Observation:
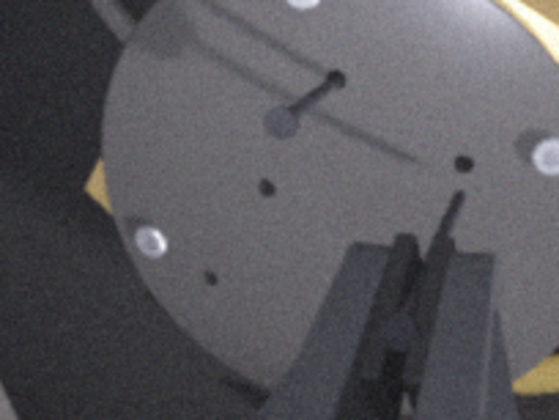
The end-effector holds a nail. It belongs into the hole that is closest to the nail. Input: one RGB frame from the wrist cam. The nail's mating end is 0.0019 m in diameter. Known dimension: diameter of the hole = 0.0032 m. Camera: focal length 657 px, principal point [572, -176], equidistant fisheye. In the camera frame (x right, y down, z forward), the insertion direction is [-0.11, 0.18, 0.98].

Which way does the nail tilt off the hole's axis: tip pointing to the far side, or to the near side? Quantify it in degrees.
Near side, 1.2°

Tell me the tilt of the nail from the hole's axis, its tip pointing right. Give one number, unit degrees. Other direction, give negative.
5.6

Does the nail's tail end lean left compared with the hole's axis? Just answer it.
Yes

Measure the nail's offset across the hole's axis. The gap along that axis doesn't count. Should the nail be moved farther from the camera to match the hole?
No

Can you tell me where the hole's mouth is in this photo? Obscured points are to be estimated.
[463, 164]

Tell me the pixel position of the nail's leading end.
[462, 190]

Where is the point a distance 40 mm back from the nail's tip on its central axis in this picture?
[400, 328]

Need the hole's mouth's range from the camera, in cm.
10.6 cm

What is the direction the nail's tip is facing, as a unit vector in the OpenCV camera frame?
[-0.01, 0.18, 0.98]

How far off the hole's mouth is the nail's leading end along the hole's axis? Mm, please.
3 mm

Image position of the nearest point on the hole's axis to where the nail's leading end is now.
[462, 170]

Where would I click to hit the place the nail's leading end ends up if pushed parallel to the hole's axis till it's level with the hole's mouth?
[463, 183]
